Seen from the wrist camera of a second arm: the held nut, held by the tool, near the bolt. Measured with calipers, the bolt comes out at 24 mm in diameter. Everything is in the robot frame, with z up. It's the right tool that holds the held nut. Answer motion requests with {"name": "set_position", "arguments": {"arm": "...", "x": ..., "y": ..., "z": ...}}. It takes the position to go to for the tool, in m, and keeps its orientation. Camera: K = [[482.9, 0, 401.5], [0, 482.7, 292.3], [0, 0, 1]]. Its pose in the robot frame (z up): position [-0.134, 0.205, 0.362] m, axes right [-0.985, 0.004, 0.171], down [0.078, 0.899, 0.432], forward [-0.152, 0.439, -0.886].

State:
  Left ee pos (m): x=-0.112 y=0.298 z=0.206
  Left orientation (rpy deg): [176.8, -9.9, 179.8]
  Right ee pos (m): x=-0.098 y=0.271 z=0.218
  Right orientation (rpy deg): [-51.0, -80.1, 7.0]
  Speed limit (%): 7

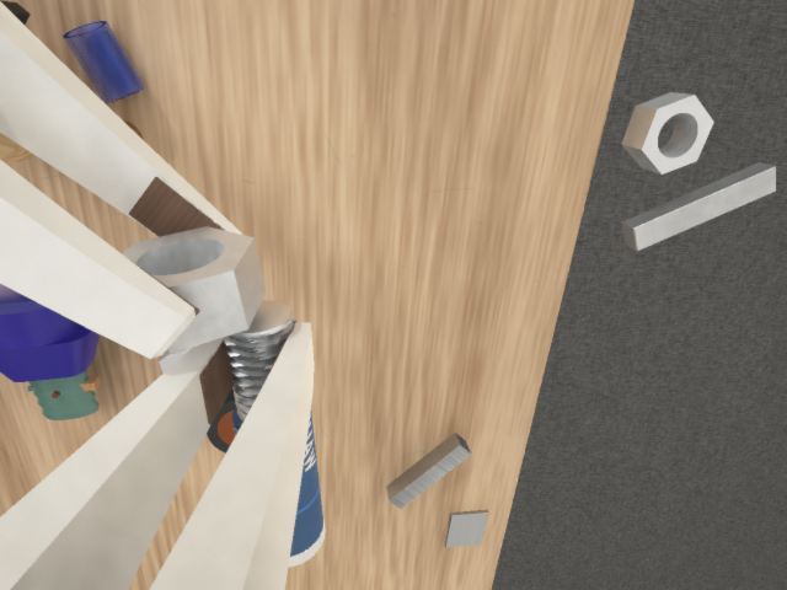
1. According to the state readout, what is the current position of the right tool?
x=-0.098 y=0.271 z=0.218

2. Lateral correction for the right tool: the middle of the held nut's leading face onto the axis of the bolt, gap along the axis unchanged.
{"name": "set_position", "arguments": {"arm": "right", "x": -0.116, "y": 0.271, "z": 0.218}}
